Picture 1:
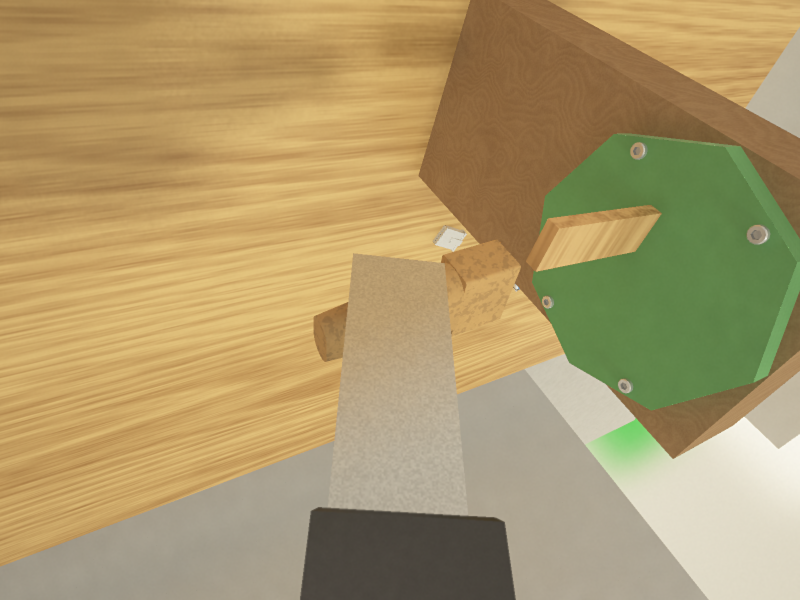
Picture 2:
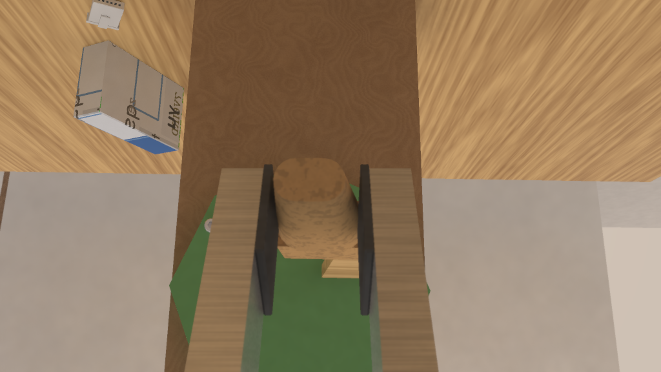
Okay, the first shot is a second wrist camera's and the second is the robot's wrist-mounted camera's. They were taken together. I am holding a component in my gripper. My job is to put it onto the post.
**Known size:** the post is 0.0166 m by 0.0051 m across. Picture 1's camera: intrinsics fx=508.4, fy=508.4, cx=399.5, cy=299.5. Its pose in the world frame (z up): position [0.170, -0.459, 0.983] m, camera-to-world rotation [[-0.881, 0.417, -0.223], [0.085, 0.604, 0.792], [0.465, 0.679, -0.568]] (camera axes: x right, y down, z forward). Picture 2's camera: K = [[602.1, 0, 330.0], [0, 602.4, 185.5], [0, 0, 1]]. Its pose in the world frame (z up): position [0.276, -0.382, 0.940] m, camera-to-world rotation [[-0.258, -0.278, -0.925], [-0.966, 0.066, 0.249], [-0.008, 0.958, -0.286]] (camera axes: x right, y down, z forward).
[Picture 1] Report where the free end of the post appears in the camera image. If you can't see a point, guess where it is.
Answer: [541, 245]

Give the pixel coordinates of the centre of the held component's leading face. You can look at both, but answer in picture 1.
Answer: [498, 280]

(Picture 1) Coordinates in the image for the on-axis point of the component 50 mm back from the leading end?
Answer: [351, 328]

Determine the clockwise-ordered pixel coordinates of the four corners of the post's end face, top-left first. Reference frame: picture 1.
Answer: [548, 218], [559, 228], [535, 271], [525, 261]

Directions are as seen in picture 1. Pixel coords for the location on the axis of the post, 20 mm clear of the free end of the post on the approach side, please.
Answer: [491, 254]

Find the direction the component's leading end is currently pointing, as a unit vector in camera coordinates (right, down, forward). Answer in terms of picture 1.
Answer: [0.88, -0.28, 0.39]

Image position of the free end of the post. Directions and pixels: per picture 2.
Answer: [362, 248]

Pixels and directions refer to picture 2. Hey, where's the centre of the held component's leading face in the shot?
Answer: [325, 237]

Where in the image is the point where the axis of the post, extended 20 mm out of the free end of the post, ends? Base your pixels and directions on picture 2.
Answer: [372, 235]

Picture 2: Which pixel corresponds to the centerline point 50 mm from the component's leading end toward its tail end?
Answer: [312, 191]

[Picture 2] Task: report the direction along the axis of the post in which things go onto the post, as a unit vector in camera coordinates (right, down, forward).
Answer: [-0.10, 0.28, 0.95]

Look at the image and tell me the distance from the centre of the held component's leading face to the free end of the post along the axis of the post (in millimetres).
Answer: 10.5 mm

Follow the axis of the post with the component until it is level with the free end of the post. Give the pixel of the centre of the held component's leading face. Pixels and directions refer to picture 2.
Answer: [321, 244]

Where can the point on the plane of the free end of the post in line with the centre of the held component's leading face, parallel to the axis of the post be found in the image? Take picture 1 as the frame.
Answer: [523, 275]

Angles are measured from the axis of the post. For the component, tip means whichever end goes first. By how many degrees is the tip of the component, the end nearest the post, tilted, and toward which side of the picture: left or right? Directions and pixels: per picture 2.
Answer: 8.7° to the right

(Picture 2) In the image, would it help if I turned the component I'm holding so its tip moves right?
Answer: No

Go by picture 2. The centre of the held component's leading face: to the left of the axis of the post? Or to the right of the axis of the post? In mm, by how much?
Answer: left, 12.8 mm

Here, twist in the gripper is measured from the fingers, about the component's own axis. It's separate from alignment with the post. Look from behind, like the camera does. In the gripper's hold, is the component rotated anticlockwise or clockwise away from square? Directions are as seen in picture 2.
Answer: It's rotated clockwise by 1.6 degrees.

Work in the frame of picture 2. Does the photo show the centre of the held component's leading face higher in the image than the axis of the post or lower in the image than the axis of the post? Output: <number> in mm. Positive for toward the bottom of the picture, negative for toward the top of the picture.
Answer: -0.9

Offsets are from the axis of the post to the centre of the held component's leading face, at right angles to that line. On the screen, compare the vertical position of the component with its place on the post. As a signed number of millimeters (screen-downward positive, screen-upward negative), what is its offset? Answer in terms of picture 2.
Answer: -0.9 mm

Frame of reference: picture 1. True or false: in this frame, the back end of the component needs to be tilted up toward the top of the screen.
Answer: True

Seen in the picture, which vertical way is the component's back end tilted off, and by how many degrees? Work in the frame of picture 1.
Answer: Down, 5.9°
